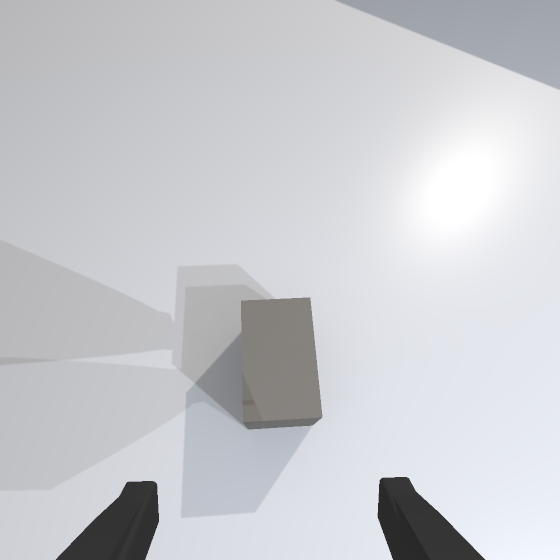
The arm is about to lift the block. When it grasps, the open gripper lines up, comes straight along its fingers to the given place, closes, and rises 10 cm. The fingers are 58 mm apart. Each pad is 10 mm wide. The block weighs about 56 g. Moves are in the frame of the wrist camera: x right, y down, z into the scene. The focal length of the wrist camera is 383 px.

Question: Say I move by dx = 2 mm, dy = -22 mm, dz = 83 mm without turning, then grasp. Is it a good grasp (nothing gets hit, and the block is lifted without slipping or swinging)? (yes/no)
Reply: yes

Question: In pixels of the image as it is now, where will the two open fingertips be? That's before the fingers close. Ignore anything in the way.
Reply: (218, 354) and (338, 353)

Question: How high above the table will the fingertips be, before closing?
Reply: 17 mm

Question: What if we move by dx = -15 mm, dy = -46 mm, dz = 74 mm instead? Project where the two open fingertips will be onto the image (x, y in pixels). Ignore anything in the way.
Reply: (178, 306) and (304, 305)
